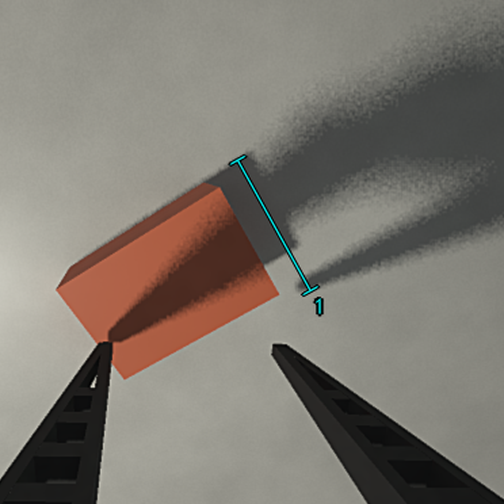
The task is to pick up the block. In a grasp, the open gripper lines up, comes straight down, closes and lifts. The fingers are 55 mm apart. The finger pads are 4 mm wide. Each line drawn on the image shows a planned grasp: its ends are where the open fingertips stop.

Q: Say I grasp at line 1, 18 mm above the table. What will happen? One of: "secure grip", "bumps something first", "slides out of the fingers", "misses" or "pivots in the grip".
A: misses
